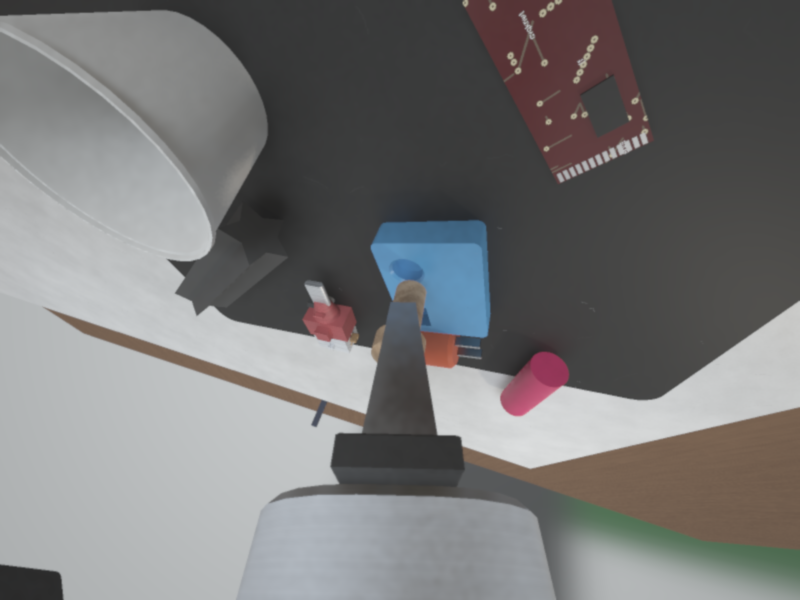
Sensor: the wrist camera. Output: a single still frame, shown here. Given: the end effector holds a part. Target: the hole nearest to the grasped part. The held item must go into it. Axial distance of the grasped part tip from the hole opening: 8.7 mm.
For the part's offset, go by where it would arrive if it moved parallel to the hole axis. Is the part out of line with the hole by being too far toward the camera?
No
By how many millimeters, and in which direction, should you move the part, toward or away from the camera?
2.2 mm toward the camera
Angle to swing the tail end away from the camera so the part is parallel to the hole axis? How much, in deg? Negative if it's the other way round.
9
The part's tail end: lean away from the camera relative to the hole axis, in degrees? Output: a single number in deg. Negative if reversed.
-9
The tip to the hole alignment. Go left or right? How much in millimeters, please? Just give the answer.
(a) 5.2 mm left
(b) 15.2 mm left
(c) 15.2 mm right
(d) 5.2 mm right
a
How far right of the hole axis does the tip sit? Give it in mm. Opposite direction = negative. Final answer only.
5.2
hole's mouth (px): (406, 272)
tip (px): (411, 291)
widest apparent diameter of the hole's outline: 32 px
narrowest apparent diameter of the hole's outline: 20 px
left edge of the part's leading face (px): (396, 287)
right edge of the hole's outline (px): (421, 277)
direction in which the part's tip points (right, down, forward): [0.18, -0.71, 0.68]
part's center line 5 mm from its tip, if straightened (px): (408, 299)
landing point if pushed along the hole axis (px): (415, 278)
